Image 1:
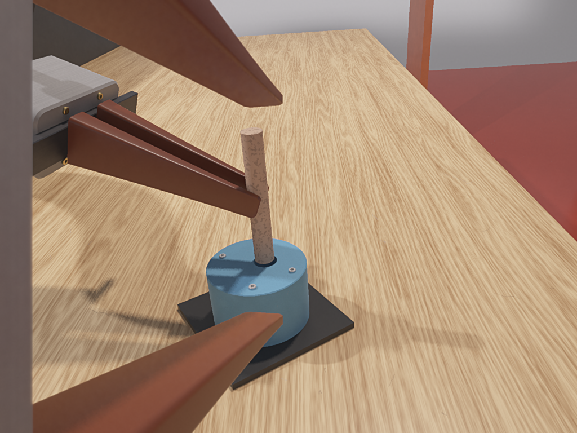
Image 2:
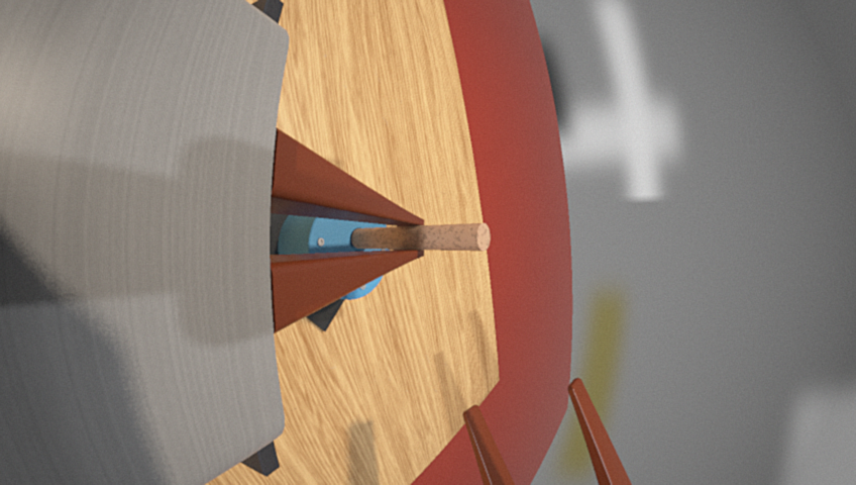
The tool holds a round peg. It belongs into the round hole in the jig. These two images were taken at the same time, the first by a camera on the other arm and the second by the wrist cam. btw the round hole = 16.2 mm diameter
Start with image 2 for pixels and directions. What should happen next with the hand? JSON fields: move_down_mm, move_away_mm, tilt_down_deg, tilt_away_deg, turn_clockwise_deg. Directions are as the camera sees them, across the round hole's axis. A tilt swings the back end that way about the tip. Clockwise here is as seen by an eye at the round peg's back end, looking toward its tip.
{"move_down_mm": 1.0, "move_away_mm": 0.7, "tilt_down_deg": 0, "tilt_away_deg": 0, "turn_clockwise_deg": 0}
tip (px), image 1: (264, 258)
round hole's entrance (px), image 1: (265, 260)
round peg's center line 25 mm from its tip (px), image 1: (261, 226)
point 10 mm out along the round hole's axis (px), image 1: (263, 248)
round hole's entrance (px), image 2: (359, 240)
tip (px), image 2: (359, 238)
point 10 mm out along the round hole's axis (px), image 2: (369, 239)
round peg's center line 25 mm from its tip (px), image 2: (386, 238)
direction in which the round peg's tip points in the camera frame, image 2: [-0.79, 0.00, 0.61]
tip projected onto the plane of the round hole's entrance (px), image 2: (358, 238)
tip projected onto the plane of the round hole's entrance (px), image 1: (264, 259)
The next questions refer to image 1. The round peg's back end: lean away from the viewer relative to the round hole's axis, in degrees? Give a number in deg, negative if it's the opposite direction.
0
